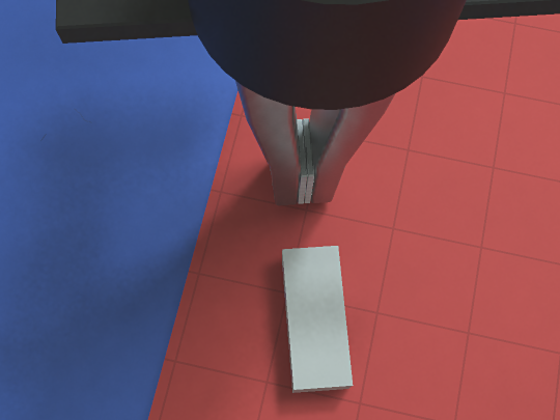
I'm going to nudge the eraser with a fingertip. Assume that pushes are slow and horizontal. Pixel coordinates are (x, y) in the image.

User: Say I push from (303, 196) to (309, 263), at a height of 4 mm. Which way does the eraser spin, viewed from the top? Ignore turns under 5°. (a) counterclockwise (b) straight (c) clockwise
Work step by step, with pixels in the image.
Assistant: In the image, it goes mostly down.
The center of mass is at (315, 318).
The push's line passes through the center of mass.
Pushing down, through the center of mass, slides it with almost no turn.
Answer: b
